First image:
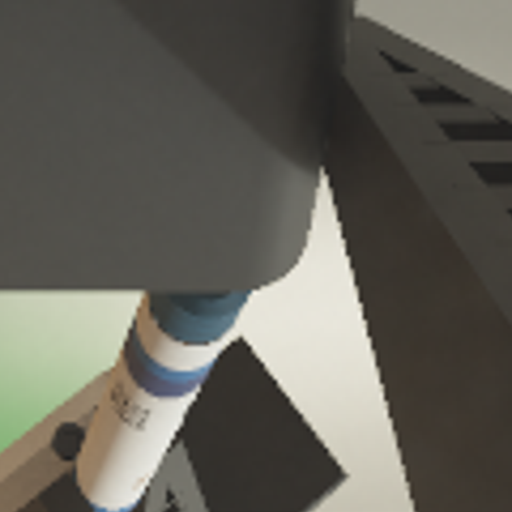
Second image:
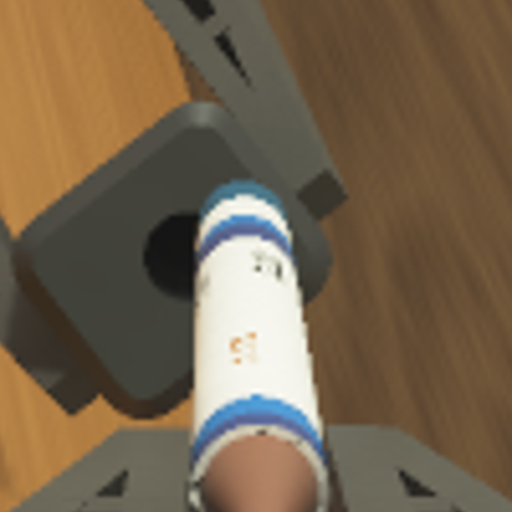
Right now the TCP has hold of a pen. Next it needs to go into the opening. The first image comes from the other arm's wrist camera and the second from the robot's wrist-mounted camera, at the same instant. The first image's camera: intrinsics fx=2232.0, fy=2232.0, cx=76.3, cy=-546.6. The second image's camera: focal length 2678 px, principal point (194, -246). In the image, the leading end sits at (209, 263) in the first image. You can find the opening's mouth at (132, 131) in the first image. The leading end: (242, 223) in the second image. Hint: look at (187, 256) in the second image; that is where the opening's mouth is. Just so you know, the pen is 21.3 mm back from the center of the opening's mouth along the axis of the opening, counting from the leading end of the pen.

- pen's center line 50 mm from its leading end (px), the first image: (135, 419)
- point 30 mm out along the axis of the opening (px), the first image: (124, 302)
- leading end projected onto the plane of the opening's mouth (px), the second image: (238, 211)
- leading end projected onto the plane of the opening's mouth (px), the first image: (224, 136)

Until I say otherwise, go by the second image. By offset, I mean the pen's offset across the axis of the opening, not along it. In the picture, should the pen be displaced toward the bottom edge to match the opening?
Yes

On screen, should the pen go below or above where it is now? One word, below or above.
below

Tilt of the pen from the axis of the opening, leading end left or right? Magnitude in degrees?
0 degrees

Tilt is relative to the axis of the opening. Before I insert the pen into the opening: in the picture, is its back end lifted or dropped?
Dropped

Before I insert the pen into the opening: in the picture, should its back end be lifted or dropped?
Lifted

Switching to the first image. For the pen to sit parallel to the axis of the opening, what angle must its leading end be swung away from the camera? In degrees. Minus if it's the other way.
5

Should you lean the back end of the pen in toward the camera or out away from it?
toward
